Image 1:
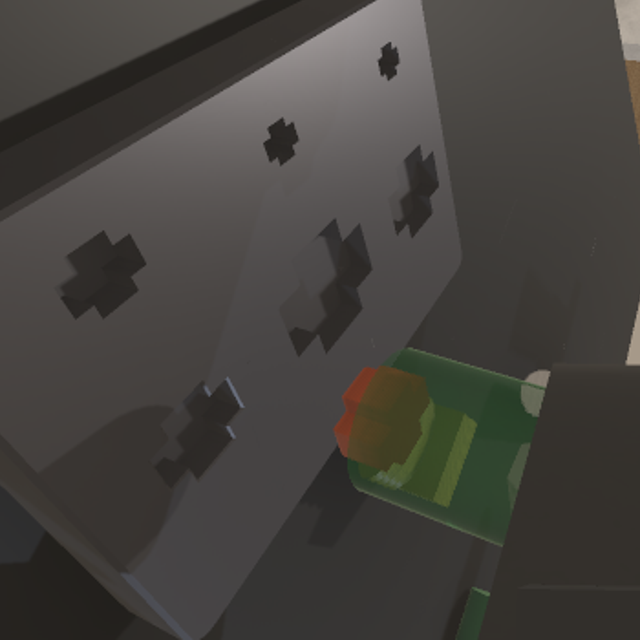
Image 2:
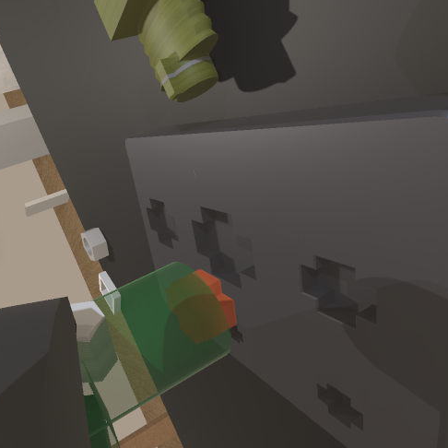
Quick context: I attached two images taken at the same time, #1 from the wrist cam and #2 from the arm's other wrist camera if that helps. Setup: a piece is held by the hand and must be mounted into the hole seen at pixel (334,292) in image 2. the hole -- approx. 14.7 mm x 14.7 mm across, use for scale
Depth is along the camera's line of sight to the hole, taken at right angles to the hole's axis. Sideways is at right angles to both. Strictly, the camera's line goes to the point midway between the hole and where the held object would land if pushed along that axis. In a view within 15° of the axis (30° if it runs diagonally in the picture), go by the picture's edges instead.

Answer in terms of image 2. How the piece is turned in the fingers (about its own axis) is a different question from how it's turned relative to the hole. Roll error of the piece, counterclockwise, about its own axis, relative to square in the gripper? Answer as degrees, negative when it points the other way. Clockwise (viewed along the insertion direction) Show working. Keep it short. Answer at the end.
Across its tip, its midline runs from (210, 274) to (217, 319)
Square in the fingers, that would run from (214, 277) to (214, 316)
So it's rolled about 10° counterclockwise
So: +10
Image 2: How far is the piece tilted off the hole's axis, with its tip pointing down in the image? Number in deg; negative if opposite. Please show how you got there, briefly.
Tip at (214, 297)
30 mm back along its center line: (98, 358)
If it were straight, that would be at (98, 358)
The difference has a component of 0.0 px down in the image
At about 5.25 px/mm, that's 0.0 / 5.25 = 0.0 mm
Its rear end leans asin(0.0 / 30) = 0° that way
So: 0
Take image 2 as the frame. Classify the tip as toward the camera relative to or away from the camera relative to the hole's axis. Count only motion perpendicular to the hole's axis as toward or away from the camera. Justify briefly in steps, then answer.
Image 2: tip at (214, 297), hole at (334, 292)
Image 1: tip at (360, 407), hole at (200, 432)
Let g be the gap along the axis, d the offset away from image 2's camera, and s the offset downward in image 2
s ≈ -10.7 mm
In image 2 it looks 19.3 mm out along the axis: 0.73 g + 0.68 d + 0.06 s = 19.3
In image 1 it looks 19.7 mm out along the axis: 0.77 g - 0.27 d - 0.57 s = 19.7
Solving: g = 20.3 mm, d = 7.5 mm
So: away
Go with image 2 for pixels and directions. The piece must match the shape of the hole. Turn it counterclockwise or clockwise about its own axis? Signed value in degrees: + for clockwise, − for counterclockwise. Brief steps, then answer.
Across its tip, its midline runs from (210, 274) to (217, 319)
Matched to the hole, that would run from (210, 274) to (218, 319)
So it's rolled about 2° clockwise
So: -2
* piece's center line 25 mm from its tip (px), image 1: (502, 456)
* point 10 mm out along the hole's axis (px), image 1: (251, 452)
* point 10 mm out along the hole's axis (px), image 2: (300, 312)
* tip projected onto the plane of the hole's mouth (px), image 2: (278, 263)
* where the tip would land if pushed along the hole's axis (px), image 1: (262, 374)
